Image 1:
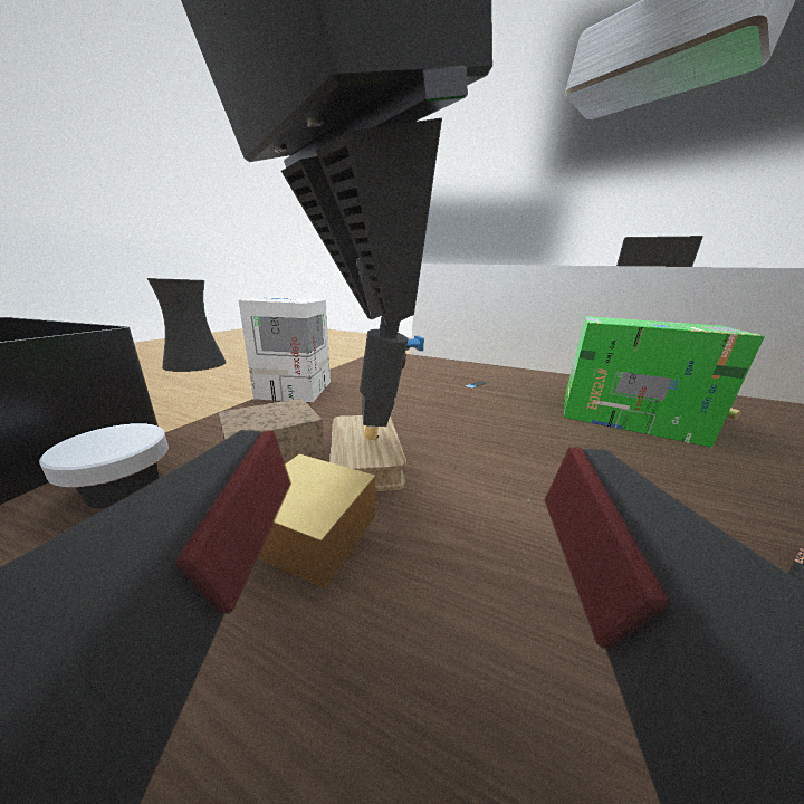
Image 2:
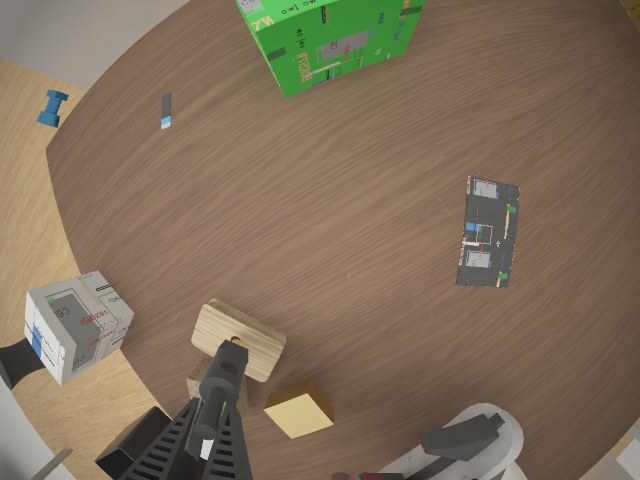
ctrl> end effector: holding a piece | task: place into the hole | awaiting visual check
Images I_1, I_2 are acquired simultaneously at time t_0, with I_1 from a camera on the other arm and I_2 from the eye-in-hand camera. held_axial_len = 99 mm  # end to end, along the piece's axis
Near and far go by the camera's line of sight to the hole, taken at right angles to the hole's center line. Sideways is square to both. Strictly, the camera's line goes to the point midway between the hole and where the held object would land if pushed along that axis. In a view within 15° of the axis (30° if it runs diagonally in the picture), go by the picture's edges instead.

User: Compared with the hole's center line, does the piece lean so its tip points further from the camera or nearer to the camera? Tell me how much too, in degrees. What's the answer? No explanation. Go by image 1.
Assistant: Further, 8°
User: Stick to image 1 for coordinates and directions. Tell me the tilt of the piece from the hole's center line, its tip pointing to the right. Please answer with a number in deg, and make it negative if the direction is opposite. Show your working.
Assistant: Tip at [370, 436]
50 mm back along its center line: [382, 364]
If it were straight, that would be at [370, 360]
The difference has a component of 12.2 px to the right
At about 1.74 px/mm, that's 12.2 / 1.74 = 7.0 mm
Its tail end leans asin(7.0 / 50) = 8° that way, so its tip points to the left
Final answer: -8
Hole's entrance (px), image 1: [371, 436]
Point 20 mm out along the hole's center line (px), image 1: [371, 408]
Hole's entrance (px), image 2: [235, 341]
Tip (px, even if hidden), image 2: [236, 344]
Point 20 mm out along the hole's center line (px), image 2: [226, 353]
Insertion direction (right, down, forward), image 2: [0.06, -0.10, 0.99]
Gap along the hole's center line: 1.1 mm
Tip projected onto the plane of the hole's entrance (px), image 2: [237, 343]
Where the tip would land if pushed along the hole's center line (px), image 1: [370, 437]
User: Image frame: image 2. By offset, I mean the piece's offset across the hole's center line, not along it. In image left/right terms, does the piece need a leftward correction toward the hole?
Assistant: Yes
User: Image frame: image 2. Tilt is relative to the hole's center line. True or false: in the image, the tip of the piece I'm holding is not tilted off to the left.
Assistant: False
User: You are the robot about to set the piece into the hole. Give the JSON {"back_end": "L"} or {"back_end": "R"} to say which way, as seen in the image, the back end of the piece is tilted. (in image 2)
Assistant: {"back_end": "R"}
